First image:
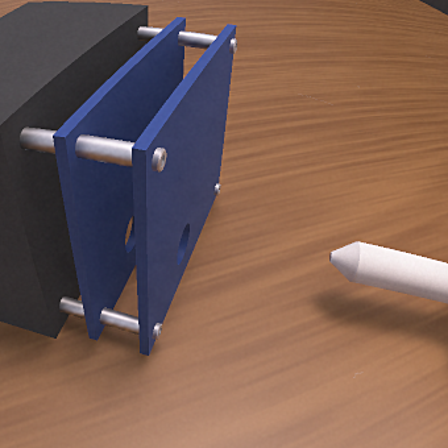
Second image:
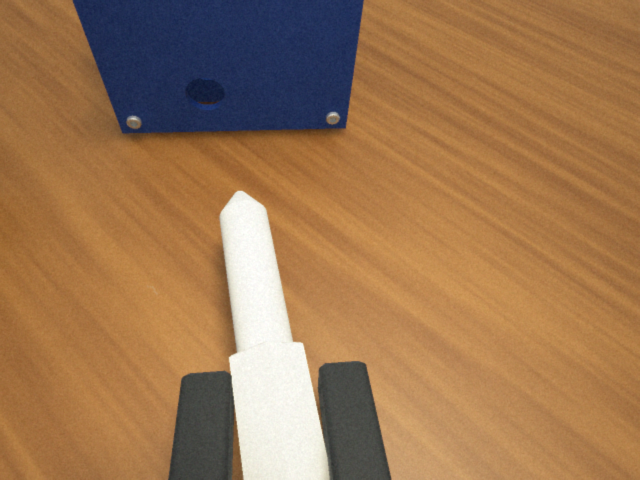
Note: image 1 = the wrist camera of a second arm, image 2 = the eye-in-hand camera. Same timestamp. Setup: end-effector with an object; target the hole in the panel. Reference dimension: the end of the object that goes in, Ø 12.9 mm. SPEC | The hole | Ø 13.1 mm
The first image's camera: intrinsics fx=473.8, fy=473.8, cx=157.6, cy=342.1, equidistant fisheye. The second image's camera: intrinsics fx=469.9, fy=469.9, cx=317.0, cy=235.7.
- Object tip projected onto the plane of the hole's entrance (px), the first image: (193, 219)
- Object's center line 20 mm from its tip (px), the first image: (389, 269)
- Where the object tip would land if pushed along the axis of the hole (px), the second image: (239, 92)
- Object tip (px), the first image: (330, 256)
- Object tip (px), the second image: (239, 194)
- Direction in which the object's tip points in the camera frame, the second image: [-0.22, -0.81, 0.55]
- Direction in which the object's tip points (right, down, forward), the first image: [-0.98, -0.18, 0.11]
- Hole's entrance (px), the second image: (205, 94)
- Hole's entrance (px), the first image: (183, 244)
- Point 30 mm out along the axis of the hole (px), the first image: (280, 269)
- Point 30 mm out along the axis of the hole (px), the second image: (201, 159)
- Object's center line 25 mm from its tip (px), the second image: (252, 269)
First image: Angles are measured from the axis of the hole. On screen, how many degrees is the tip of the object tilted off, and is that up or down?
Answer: 5°, down
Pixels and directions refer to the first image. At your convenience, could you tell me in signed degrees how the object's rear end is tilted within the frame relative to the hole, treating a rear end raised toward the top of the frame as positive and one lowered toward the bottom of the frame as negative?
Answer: +5°
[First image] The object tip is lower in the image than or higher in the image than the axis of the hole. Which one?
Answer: Higher
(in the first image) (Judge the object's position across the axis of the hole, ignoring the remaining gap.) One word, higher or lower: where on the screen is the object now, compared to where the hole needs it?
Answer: higher
